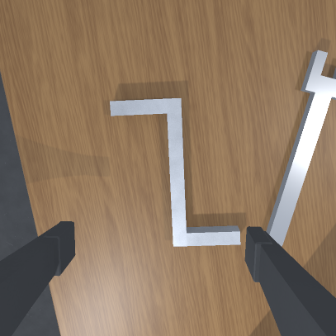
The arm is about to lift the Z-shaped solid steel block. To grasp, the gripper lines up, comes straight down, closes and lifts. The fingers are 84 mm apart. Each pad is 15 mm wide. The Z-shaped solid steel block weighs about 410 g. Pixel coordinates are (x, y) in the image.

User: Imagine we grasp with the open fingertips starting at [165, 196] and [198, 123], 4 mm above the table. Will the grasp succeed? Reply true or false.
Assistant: false
